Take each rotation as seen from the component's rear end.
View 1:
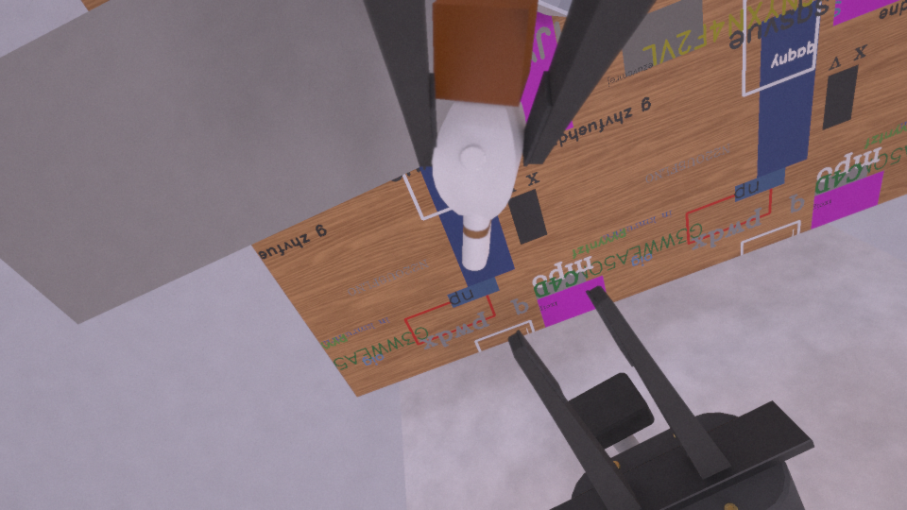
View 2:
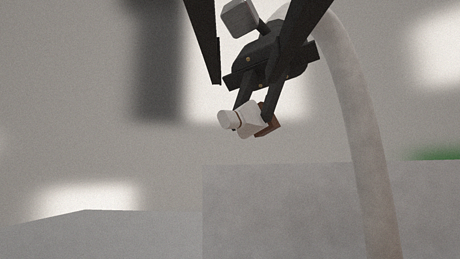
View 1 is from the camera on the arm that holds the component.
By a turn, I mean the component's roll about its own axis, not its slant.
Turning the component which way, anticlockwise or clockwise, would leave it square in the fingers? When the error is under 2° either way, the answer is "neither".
Anticlockwise
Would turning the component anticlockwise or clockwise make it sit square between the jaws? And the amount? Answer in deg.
Anticlockwise, 15°
